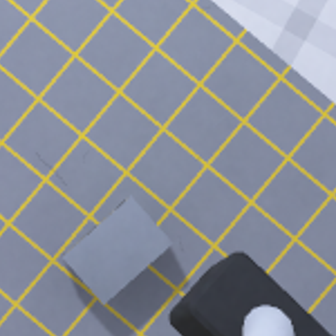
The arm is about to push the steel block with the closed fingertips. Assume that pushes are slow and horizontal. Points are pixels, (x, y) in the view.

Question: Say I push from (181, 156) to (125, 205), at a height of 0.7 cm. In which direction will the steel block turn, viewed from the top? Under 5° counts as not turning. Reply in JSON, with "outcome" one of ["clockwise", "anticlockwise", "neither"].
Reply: {"outcome": "anticlockwise"}
